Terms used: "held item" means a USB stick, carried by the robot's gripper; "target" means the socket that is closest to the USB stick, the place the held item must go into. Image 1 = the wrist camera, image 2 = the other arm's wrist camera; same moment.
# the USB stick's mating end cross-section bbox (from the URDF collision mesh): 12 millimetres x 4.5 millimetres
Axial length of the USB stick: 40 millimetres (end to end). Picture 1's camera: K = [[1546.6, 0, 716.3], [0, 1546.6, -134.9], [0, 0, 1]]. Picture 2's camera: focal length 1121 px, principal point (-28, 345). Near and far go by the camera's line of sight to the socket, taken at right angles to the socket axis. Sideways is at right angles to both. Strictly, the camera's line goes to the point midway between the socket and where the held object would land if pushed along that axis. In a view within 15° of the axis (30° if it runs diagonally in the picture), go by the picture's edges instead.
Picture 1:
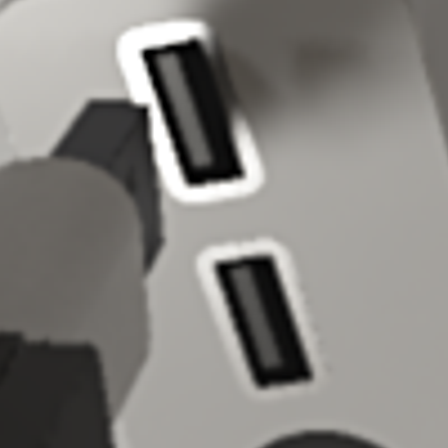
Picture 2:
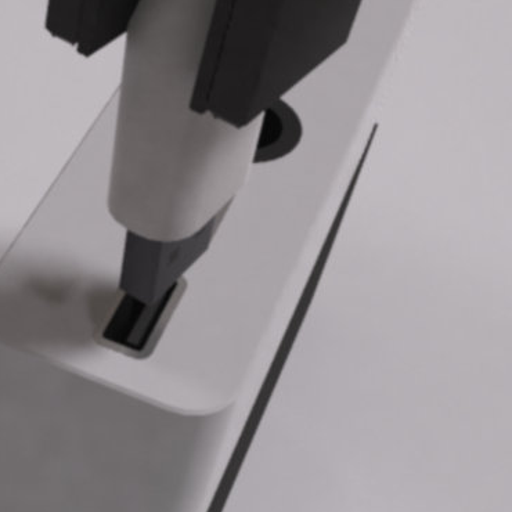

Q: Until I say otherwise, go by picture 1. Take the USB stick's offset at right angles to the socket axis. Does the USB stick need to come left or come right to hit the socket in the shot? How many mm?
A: Right, 1.6 mm
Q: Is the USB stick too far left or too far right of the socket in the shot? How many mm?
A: Left, 1.6 mm
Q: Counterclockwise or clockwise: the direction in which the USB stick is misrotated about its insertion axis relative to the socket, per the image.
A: clockwise
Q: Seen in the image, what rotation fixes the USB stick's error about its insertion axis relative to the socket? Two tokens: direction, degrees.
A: anticlockwise 13
